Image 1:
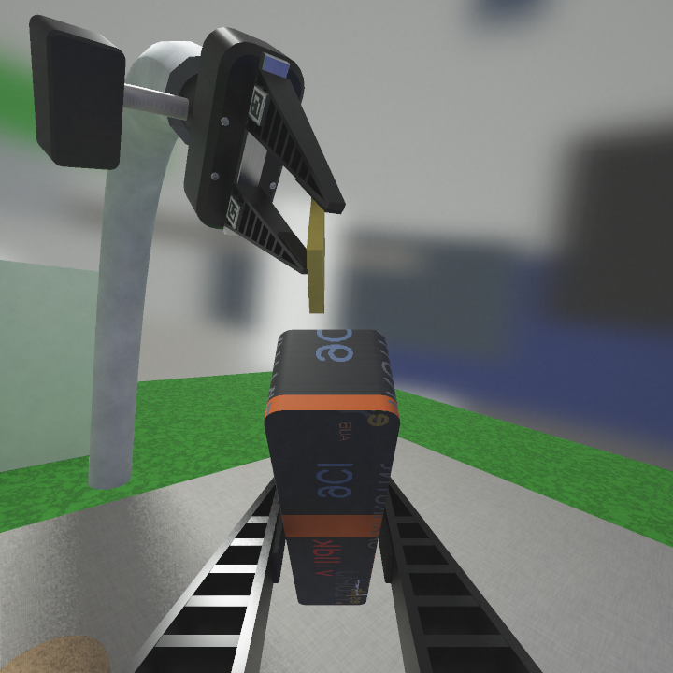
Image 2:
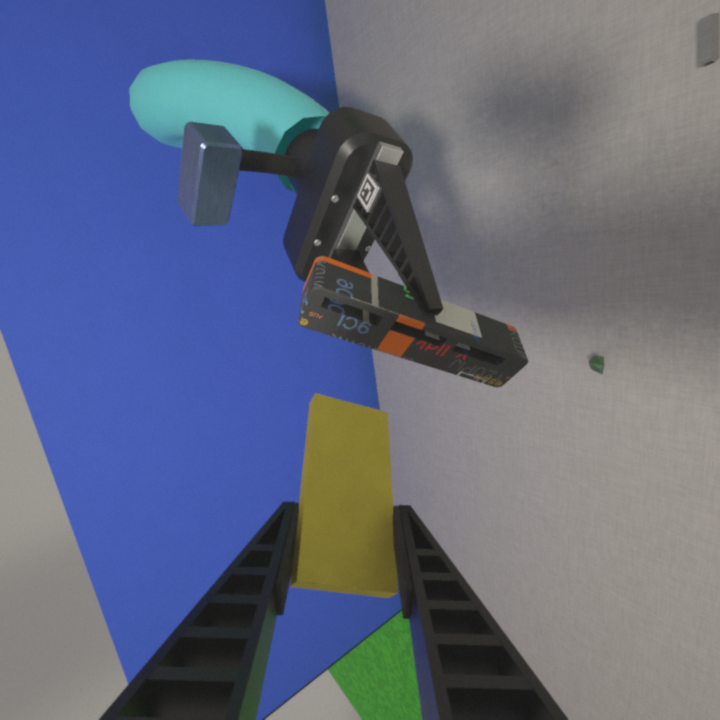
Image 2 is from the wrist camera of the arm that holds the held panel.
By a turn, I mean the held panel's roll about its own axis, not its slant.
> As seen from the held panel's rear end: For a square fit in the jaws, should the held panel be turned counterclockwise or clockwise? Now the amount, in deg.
Counterclockwise, 21 deg
